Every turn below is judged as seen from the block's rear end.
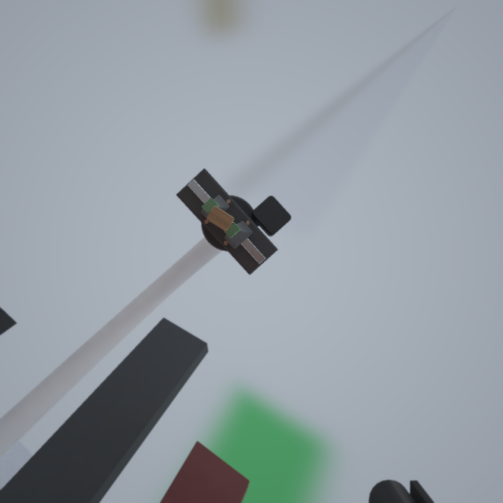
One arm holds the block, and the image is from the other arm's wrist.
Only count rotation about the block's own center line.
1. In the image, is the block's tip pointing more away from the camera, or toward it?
Toward

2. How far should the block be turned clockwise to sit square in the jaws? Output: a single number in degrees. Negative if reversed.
-15

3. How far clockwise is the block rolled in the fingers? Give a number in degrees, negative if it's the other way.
15
